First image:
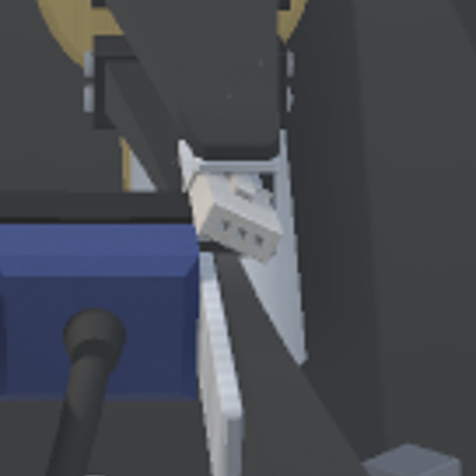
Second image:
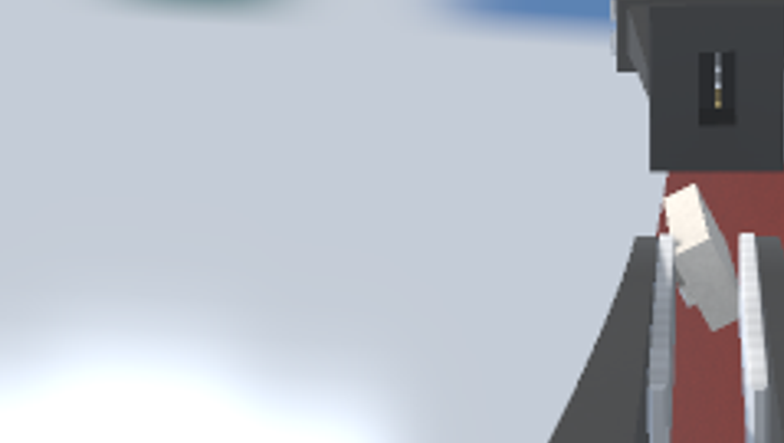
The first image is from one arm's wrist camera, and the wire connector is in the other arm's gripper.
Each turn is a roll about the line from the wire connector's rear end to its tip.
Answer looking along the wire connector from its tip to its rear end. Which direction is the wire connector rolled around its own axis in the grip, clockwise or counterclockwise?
clockwise
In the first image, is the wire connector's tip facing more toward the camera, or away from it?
toward
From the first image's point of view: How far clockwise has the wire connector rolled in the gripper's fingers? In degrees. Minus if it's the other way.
26
